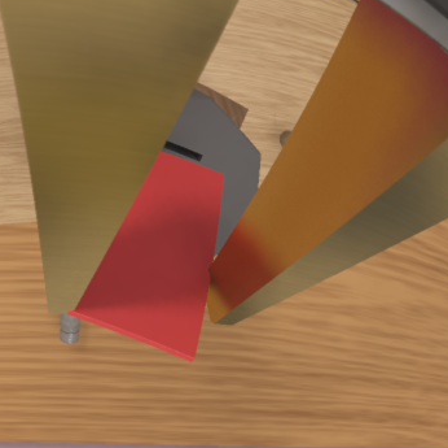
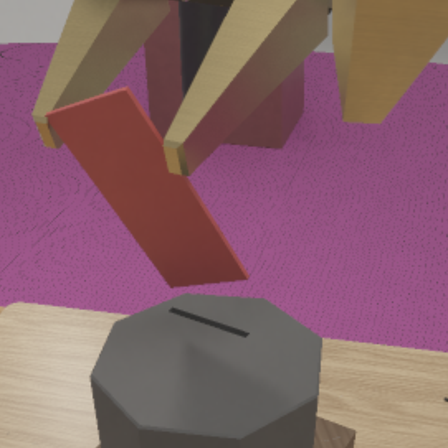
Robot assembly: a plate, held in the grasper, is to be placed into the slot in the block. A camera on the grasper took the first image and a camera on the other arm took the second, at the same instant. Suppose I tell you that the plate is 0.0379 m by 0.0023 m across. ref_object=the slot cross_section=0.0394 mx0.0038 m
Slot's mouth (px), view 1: (163, 143)
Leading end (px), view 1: (179, 159)
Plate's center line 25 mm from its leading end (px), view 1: (171, 192)
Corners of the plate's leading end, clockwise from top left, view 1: (135, 142), (224, 174), (222, 178), (134, 147)
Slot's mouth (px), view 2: (207, 322)
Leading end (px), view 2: (208, 282)
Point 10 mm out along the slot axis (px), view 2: (207, 302)
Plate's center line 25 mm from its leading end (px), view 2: (180, 240)
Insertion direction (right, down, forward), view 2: [0.08, 0.82, 0.57]
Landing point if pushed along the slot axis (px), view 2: (210, 323)
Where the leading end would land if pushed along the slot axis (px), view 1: (165, 145)

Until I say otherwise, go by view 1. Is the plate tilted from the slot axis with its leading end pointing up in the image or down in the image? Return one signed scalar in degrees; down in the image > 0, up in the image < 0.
-17

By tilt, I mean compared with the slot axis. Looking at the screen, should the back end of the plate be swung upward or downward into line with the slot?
upward

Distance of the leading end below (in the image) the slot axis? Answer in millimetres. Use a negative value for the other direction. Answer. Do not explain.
0.5

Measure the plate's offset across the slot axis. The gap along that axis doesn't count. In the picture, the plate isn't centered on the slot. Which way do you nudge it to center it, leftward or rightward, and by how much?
Leftward, 1.3 mm

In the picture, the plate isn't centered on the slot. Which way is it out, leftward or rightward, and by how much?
Rightward, 1.3 mm

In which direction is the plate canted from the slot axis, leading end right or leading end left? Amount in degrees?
20° right

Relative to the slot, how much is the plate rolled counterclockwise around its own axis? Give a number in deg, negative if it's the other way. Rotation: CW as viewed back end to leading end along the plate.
10

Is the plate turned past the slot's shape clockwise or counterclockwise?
counterclockwise

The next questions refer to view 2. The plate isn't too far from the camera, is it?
No, it isn't.
